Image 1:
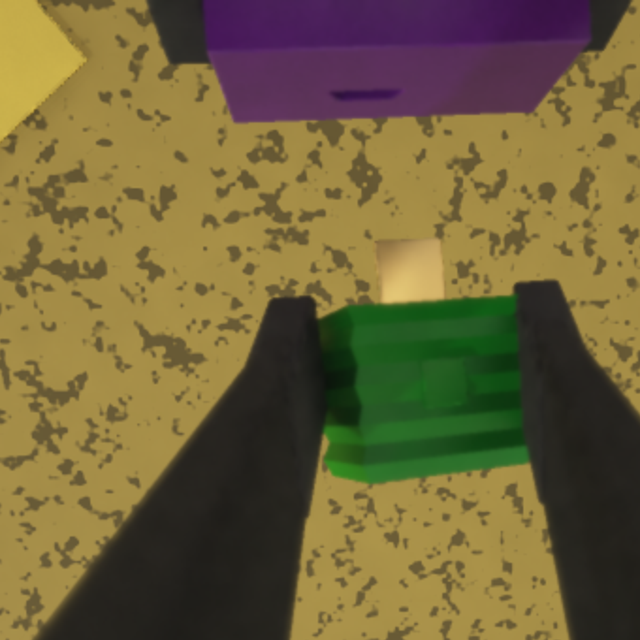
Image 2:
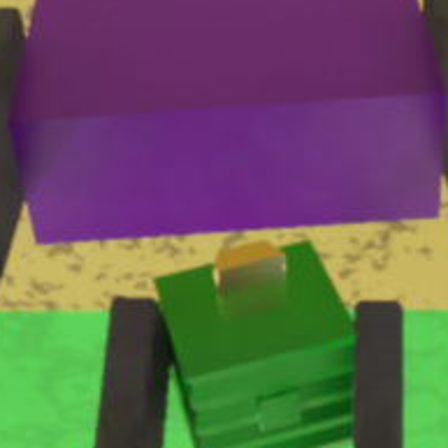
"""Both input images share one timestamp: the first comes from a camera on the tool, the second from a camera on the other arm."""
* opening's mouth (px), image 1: [365, 95]
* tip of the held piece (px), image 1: [403, 241]
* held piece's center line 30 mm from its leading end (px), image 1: [425, 468]
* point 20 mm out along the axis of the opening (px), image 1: [376, 254]
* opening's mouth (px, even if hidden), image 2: [204, 137]
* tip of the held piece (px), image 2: [245, 253]
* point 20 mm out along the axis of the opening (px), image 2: [217, 264]
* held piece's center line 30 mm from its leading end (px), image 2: [265, 414]
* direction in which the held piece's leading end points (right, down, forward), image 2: [-0.09, -0.79, -0.61]
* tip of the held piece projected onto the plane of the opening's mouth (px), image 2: [235, 134]
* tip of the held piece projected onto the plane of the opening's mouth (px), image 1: [393, 94]

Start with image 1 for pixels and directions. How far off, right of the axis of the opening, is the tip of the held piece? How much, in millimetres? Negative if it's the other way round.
4

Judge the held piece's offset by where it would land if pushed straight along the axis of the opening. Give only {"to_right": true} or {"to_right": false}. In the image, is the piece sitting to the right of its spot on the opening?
{"to_right": true}

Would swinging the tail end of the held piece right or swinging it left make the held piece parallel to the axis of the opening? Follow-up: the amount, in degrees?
left, 2°

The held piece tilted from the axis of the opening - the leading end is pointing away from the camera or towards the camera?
away

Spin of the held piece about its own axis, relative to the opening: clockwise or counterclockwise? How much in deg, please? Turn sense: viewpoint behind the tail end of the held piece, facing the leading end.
clockwise, 14°

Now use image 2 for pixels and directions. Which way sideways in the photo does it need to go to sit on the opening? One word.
left

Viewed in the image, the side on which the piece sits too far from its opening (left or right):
Right
